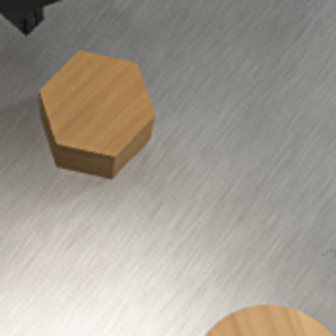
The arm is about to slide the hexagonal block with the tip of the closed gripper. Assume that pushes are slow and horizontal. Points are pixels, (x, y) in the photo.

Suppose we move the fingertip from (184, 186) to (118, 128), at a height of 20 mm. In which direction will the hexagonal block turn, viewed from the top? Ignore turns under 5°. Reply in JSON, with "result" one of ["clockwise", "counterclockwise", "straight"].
{"result": "straight"}
